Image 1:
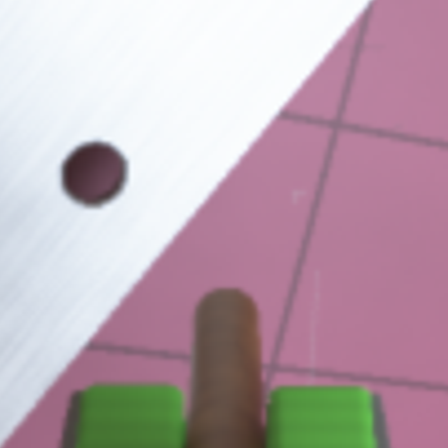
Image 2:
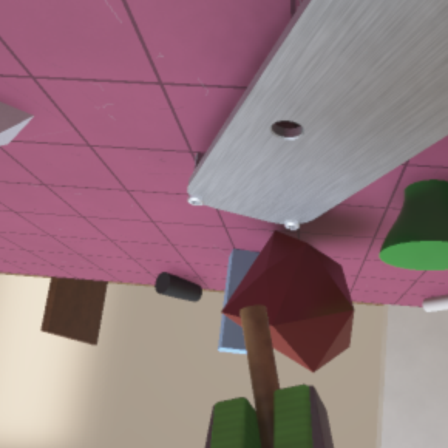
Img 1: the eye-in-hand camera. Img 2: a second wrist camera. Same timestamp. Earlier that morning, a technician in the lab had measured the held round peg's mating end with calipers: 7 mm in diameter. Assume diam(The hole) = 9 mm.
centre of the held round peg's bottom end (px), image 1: [226, 318]
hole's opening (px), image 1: [94, 174]
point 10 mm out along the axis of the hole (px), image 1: [108, 196]
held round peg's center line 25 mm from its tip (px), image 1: [225, 432]
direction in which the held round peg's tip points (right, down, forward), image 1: [0.00, -0.27, 0.96]
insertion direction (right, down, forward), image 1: [-0.28, -0.26, 0.92]
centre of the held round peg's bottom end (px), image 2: [253, 309]
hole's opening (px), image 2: [287, 130]
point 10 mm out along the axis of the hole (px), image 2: [283, 162]
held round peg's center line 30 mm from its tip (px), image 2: [272, 424]
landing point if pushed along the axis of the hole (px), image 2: [272, 131]
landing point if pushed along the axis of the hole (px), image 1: [125, 173]

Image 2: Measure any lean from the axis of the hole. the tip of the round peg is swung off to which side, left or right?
left

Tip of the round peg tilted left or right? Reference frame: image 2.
Left

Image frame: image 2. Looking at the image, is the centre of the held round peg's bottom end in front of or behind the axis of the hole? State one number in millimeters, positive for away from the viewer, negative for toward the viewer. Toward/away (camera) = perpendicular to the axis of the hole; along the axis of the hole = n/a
1.4

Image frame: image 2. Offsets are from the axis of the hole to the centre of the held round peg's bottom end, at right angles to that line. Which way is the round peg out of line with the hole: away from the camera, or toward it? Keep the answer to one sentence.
It is out of line away from the camera.

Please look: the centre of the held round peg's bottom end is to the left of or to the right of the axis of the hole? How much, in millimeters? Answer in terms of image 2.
left, 4.2 mm

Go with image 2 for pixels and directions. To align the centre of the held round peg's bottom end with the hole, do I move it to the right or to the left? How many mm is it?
right, 4.2 mm

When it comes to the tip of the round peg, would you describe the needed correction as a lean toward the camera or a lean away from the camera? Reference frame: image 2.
Toward
